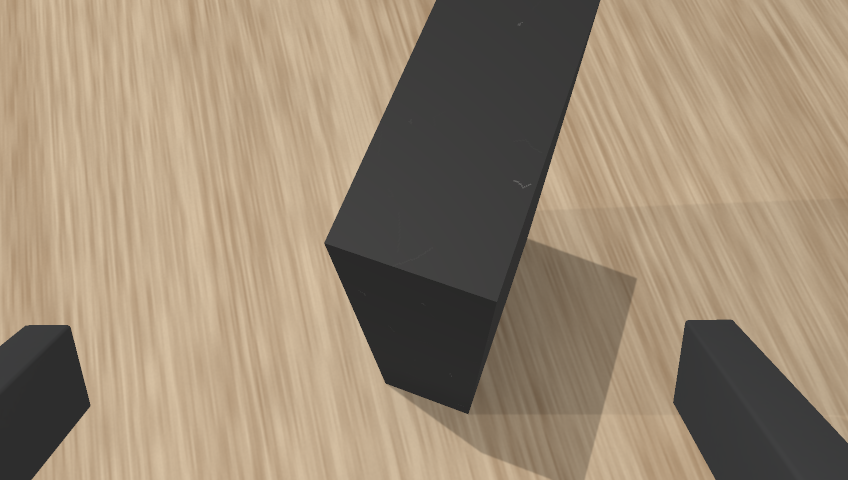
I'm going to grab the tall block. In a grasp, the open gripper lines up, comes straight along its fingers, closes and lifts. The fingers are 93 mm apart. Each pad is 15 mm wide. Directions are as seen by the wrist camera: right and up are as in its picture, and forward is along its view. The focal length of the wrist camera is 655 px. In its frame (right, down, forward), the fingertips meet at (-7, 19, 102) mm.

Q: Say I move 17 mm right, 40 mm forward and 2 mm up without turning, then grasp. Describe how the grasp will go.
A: It's held firmly, and lifts cleanly.

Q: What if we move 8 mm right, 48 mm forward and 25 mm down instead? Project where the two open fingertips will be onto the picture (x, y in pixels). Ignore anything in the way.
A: (225, 433) and (632, 432)
